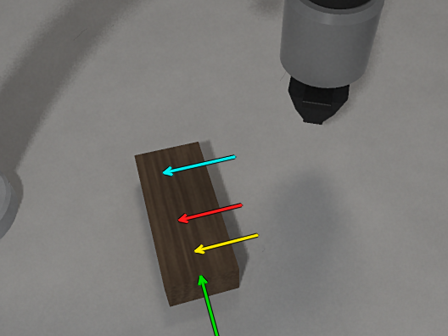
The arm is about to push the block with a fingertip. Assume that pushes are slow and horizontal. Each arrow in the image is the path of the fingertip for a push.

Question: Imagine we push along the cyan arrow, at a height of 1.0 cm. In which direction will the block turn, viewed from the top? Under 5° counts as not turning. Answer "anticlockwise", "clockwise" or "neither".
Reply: anticlockwise
